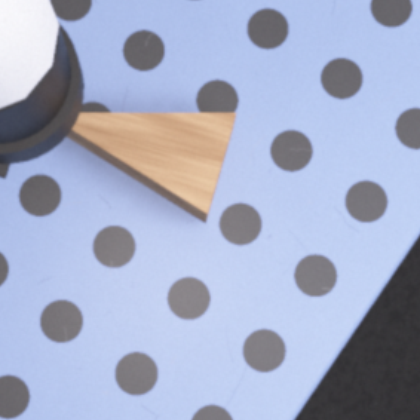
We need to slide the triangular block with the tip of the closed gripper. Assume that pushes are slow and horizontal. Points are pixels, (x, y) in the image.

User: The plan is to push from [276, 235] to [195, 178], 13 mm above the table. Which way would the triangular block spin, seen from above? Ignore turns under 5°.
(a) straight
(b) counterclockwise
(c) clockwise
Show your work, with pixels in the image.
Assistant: In the image, it goes mostly left.
The center of mass is at [163, 153].
The push's line passes through the center of mass.
Pushing left, through the center of mass, slides it with almost no turn.
Answer: a
